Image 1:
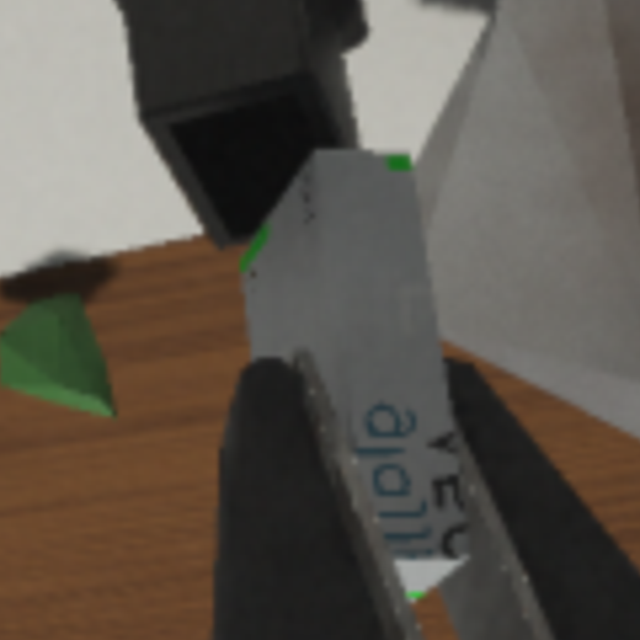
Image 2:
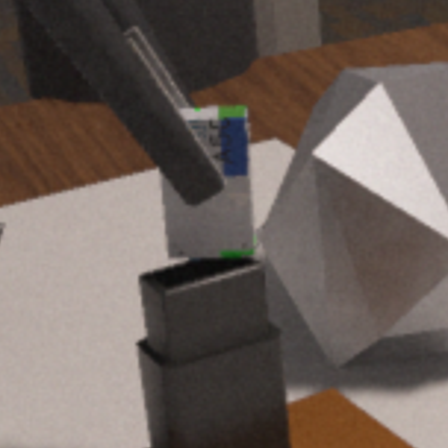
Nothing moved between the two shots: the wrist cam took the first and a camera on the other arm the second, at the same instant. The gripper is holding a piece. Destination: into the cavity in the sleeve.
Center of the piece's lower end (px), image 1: [321, 206]
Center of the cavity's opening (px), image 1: [261, 170]
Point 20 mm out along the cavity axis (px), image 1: [306, 481]
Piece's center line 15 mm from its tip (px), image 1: [352, 436]
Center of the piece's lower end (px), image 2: [212, 251]
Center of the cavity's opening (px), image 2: [200, 268]
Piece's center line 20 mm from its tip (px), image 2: [203, 141]
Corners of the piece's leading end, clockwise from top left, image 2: [171, 246], [256, 242], [254, 256], [168, 260]
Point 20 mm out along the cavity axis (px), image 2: [188, 158]
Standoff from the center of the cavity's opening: 1.3 mm
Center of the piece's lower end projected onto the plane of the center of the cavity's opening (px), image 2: [213, 258]
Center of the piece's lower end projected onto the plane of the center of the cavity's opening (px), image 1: [318, 187]
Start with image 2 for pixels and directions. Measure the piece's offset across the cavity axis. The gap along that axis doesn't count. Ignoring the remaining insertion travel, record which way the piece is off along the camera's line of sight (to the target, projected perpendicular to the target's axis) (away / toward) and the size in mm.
Away, 4.1 mm
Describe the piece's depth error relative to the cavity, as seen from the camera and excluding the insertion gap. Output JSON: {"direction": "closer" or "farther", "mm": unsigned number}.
{"direction": "farther", "mm": 4.1}
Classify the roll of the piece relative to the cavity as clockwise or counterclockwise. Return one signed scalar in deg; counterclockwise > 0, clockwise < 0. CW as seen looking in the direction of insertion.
-30
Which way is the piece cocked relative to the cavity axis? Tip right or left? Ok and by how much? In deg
Left, 2 degrees
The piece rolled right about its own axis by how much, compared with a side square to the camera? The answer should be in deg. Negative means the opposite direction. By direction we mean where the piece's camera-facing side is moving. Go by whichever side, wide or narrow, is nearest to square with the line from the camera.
-5
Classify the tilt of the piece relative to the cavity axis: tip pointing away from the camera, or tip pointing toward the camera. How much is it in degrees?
Away, 1 degree
